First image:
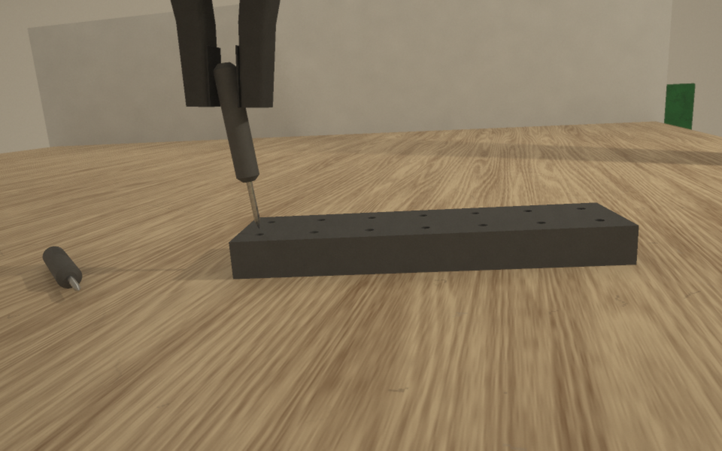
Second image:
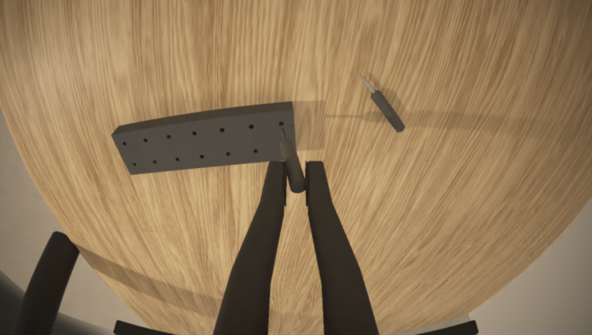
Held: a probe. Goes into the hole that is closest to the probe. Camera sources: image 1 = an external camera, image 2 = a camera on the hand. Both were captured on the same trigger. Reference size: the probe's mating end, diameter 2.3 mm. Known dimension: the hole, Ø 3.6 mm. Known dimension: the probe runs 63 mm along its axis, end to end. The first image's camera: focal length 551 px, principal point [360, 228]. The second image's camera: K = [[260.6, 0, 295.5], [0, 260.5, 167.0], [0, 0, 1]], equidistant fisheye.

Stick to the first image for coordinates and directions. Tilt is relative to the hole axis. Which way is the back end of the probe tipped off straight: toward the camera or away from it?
The back end is tipped away from the camera.
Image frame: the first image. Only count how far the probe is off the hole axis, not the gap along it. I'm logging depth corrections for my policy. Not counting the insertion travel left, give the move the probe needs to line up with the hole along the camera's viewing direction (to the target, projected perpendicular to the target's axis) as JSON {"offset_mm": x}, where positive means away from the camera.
{"offset_mm": -2.1}
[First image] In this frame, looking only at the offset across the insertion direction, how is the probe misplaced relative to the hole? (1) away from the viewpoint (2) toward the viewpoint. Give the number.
1
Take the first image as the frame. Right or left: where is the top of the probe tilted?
left
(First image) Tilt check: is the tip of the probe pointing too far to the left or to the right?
right
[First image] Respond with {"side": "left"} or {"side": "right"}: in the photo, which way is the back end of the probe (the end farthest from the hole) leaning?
{"side": "left"}
